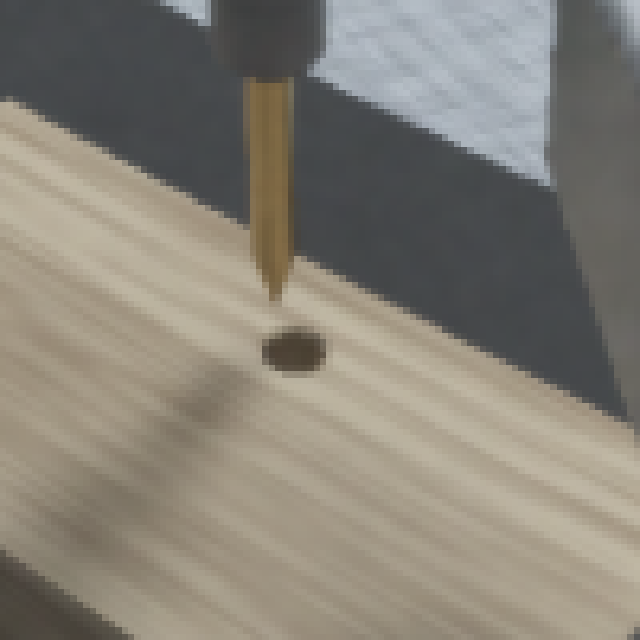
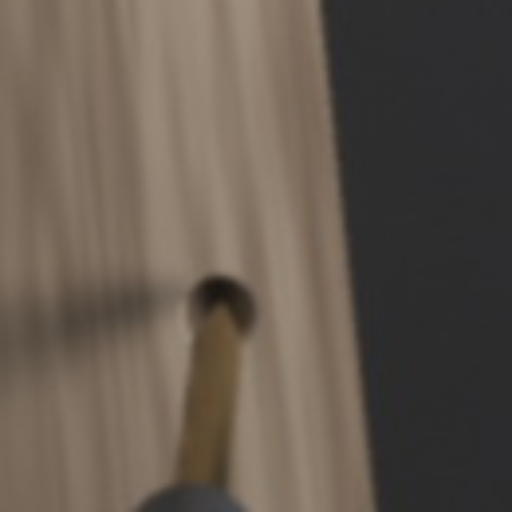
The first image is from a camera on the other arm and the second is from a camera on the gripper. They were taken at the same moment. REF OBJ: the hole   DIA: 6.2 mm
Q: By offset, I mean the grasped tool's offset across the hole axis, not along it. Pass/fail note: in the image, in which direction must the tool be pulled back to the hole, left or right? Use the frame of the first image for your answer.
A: Right
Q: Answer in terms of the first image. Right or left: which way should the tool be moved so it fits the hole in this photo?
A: right
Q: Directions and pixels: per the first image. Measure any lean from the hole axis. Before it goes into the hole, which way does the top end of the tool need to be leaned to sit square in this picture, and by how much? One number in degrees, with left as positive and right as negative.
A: -5°
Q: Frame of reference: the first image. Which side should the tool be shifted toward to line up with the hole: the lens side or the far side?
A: the lens side
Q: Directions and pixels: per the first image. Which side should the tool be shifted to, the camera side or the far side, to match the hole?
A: The camera side, 2.0 mm.
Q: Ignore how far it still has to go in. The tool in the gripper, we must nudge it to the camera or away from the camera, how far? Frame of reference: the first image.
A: To the camera, 2.0 mm.
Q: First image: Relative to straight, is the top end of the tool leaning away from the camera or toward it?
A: It leans 5 degrees toward the camera.
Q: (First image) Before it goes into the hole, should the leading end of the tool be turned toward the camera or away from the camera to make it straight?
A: toward
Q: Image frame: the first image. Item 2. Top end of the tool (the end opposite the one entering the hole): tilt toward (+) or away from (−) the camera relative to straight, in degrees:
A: 5°
